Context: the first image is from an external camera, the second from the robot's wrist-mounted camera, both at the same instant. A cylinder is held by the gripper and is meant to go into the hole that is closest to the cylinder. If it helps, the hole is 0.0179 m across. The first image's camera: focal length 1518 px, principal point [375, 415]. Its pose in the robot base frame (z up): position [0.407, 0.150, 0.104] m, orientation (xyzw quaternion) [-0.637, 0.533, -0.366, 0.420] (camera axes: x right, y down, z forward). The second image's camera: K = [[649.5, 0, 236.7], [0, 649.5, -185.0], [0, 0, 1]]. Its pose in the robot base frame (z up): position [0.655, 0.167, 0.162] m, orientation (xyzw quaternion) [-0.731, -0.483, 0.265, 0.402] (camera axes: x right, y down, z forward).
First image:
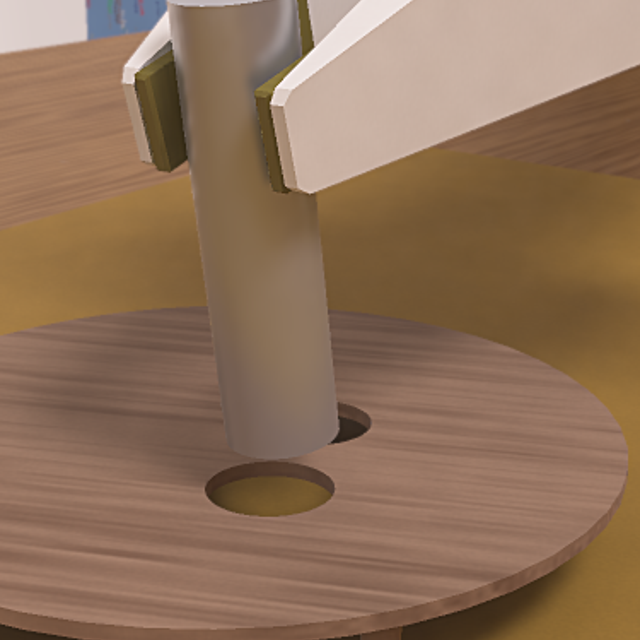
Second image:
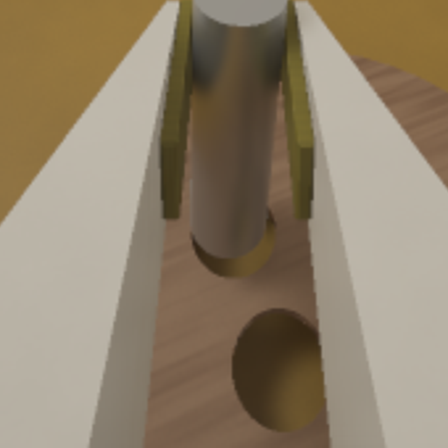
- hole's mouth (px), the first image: [270, 488]
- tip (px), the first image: [282, 432]
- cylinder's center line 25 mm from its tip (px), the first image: [262, 259]
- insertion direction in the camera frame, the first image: [-0.02, 0.93, 0.38]
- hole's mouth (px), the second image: [233, 230]
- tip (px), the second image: [228, 218]
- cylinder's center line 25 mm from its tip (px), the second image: [232, 133]
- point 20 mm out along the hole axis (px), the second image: [233, 178]
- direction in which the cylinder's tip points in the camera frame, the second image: [-0.04, 0.90, 0.44]
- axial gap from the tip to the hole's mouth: 8.1 mm
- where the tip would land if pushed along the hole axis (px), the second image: [228, 238]
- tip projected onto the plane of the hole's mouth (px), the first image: [282, 486]
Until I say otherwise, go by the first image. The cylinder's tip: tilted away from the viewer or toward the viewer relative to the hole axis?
away
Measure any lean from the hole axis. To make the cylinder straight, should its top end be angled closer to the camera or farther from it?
It should be angled farther from the camera.
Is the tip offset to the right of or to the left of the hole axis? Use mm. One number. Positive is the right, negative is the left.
1.8
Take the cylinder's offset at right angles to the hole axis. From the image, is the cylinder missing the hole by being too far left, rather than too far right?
No
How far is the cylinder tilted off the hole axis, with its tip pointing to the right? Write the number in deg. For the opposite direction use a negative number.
6
